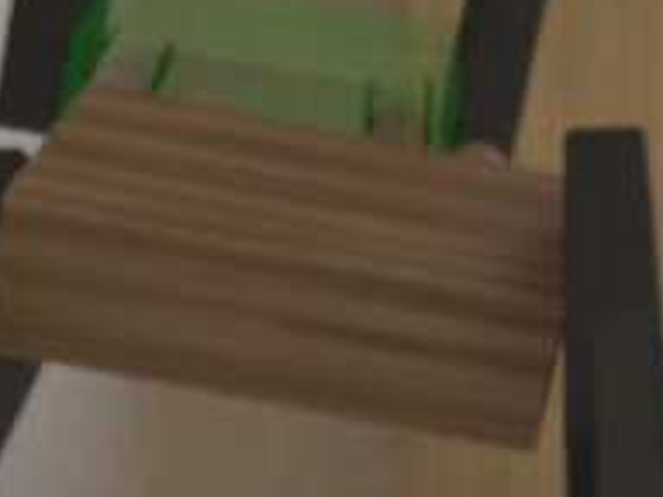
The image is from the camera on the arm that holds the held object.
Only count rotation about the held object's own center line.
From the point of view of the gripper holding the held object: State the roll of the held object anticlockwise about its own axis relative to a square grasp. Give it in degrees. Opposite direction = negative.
-14
